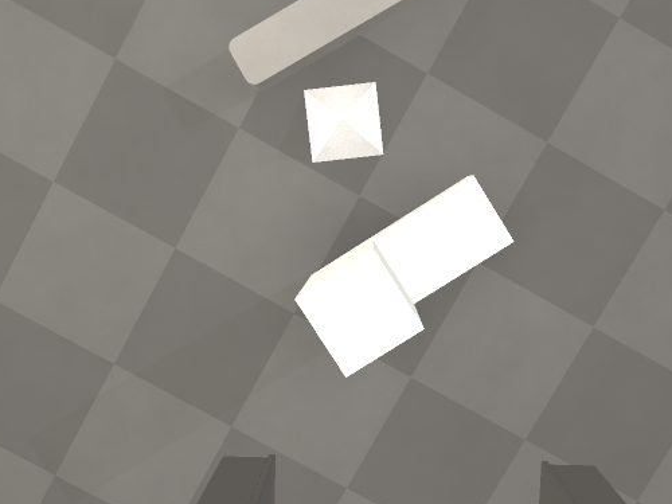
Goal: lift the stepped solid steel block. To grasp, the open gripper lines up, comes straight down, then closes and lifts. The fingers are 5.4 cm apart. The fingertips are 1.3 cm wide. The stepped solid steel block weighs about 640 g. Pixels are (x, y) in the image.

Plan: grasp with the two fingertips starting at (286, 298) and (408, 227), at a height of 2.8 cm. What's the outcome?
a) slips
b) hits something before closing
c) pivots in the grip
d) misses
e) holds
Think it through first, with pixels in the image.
Way in: clear.
The fingers overlap it by 3.4 cm from their tips.
Width at the pads: 3.0 cm
Once gripped, the pads press on it head-on.
Weight: about 640 g
Center of mass: (383, 281), 1.7 cm horizontally from the middle of where it's gripped
The pads can hold that.
Answer: e
